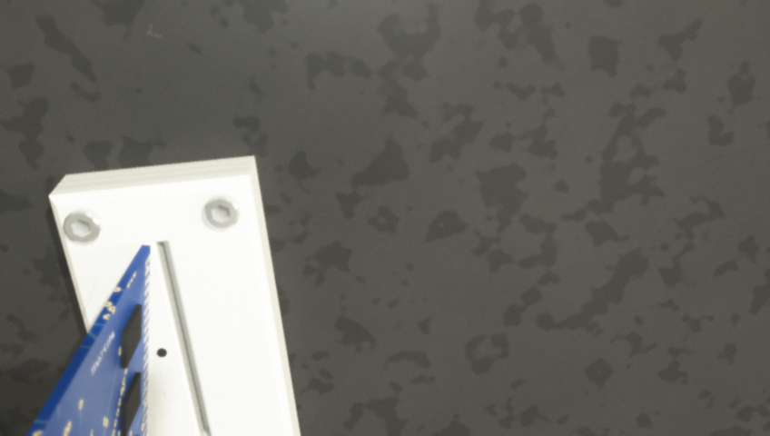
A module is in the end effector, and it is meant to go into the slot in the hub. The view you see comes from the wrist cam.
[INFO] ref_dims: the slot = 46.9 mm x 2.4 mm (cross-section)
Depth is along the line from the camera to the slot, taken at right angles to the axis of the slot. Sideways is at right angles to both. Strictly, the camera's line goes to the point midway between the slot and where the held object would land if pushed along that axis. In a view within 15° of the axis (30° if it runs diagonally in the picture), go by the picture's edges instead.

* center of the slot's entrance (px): (185, 349)
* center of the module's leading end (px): (144, 352)
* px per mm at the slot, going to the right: 5.2
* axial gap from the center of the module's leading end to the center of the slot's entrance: 1.9 mm
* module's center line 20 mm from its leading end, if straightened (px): (119, 418)
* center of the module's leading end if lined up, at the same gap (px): (183, 355)
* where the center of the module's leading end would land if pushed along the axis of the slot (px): (146, 346)
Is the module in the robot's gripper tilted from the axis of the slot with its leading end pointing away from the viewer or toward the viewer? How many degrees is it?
away, 1°
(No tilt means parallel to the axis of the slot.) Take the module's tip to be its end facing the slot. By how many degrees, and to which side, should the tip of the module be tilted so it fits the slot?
2° to the left
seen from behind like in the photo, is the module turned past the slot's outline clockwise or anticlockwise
clockwise
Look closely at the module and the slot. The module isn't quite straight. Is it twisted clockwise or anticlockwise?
clockwise
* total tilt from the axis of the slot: 2°
